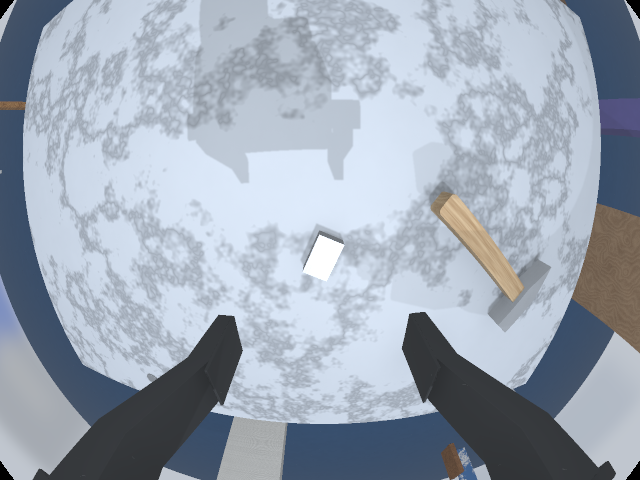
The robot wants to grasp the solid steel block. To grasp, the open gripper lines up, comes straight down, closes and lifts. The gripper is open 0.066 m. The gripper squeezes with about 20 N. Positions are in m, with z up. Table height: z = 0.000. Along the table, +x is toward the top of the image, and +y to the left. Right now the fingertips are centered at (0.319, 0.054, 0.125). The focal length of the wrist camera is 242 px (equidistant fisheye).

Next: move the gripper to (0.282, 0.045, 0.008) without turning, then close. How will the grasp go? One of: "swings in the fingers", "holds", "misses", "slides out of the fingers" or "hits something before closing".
slides out of the fingers
